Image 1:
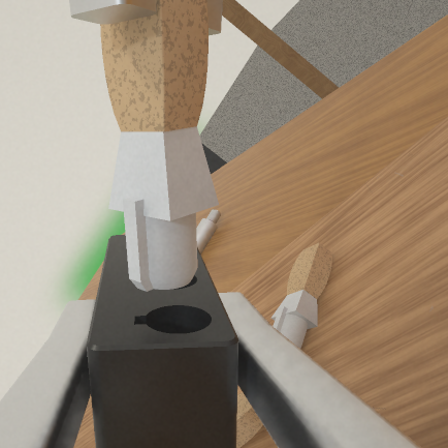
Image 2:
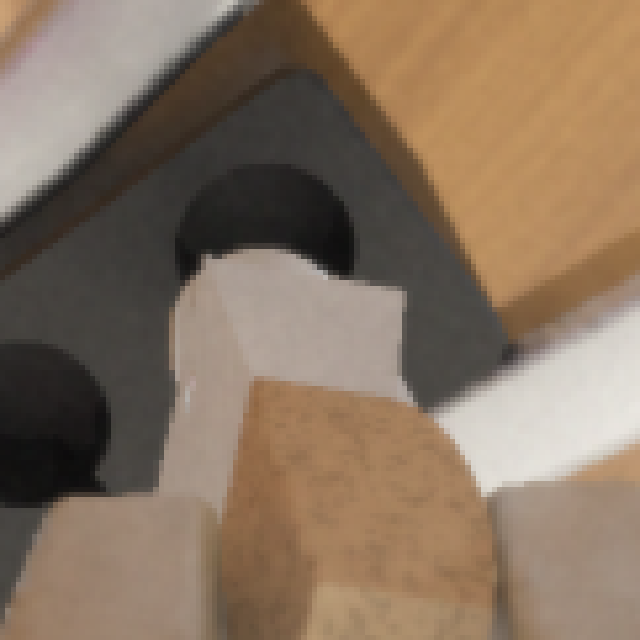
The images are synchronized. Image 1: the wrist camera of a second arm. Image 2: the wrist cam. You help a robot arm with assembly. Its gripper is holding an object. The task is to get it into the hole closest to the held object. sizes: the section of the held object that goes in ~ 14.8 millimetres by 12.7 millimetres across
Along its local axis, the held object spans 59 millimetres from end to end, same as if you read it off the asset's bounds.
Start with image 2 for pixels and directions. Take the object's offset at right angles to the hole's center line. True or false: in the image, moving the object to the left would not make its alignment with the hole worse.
False
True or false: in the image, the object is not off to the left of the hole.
False
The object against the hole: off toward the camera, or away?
away
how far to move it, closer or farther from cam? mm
closer, 3.0 mm
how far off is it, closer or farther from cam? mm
farther, 3.0 mm
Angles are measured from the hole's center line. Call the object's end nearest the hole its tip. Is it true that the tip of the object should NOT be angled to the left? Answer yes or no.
yes
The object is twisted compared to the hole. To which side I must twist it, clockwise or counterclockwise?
Clockwise
